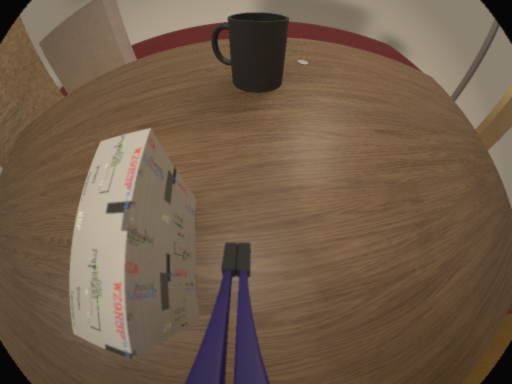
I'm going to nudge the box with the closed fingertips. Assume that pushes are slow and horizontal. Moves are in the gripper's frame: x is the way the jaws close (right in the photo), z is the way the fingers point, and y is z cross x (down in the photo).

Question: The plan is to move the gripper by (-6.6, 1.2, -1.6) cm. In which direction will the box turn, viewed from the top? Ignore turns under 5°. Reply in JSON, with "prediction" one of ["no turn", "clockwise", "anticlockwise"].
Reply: {"prediction": "clockwise"}

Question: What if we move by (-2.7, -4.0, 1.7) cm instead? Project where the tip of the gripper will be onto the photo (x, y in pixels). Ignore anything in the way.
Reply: (193, 178)

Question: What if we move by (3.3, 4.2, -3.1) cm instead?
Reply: (287, 317)

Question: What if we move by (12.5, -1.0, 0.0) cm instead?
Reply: (402, 224)

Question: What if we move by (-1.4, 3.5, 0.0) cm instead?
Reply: (222, 278)
